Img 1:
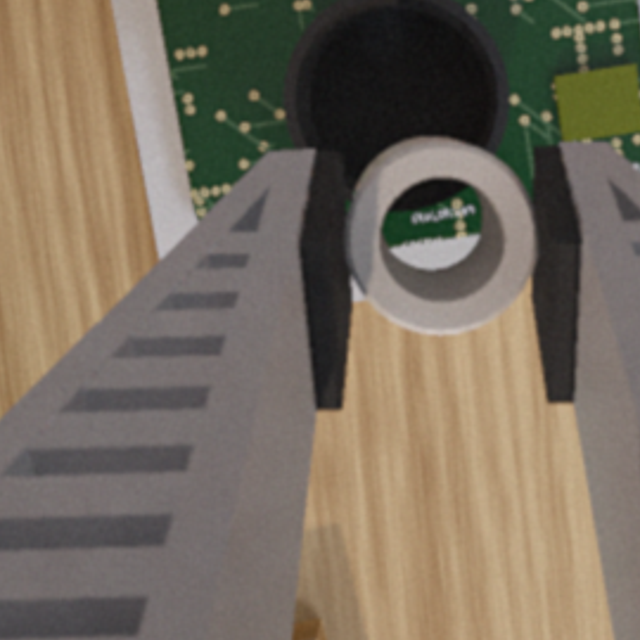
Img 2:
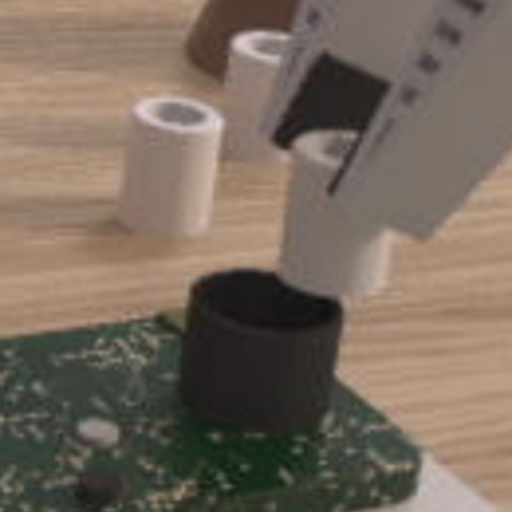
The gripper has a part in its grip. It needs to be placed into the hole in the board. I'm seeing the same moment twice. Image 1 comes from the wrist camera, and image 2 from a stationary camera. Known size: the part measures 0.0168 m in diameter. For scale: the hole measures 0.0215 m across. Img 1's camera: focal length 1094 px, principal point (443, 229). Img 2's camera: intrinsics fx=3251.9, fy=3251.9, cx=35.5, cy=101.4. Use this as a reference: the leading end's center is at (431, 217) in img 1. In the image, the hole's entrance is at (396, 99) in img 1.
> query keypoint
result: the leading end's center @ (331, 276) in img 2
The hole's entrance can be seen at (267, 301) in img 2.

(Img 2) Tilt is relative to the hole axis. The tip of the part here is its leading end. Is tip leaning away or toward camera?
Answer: toward
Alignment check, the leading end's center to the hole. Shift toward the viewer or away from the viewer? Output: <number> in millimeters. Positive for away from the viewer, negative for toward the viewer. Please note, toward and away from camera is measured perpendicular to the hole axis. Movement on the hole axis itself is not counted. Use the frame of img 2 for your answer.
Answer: -9.1
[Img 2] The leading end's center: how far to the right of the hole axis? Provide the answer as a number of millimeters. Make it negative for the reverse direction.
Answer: +9.0
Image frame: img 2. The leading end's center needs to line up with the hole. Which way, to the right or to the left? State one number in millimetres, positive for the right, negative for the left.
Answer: -9.0
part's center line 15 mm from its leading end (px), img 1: (438, 232)
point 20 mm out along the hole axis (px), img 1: (390, 97)
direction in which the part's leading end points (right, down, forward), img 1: [-0.06, -0.10, 0.99]
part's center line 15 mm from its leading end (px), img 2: (343, 186)
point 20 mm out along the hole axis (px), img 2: (285, 181)
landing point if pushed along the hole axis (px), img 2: (329, 287)
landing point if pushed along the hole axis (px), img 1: (431, 215)
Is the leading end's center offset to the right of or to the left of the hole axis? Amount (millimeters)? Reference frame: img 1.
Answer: 3.6 mm right
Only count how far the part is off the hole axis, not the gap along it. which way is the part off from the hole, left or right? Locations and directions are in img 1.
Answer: right
